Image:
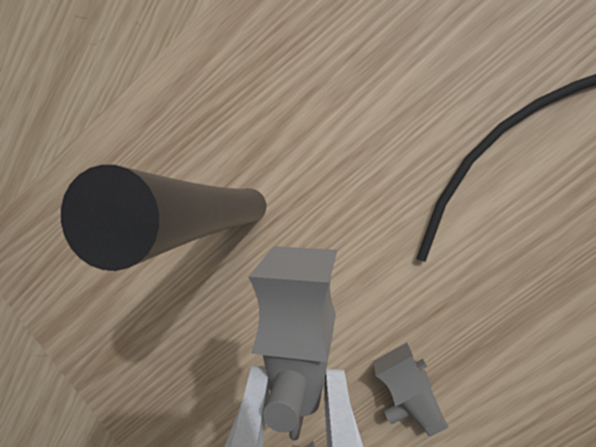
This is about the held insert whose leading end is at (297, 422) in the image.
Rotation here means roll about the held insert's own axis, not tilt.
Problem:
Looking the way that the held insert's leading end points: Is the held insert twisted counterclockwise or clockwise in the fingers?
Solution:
Clockwise
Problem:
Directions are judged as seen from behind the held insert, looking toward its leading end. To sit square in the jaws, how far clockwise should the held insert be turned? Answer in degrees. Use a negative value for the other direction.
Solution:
-9.4
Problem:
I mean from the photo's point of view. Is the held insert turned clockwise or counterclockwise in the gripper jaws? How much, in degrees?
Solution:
Clockwise, 9.4°
